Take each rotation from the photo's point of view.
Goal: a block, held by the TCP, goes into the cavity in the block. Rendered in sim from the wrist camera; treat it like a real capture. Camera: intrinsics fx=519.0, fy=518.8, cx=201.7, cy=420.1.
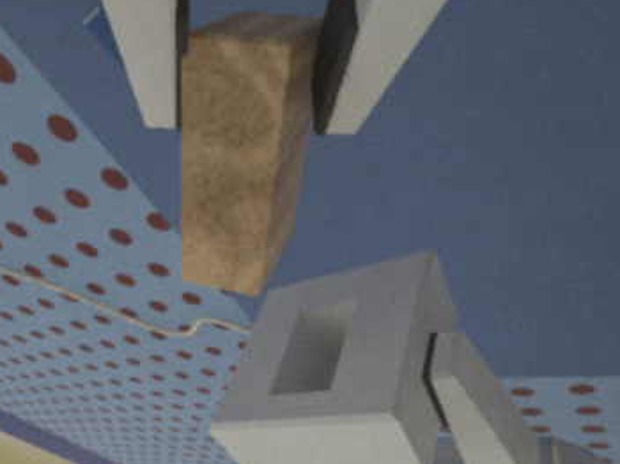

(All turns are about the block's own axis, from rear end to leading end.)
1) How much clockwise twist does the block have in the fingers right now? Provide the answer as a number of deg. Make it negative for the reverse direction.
20
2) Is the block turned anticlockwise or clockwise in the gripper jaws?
Clockwise
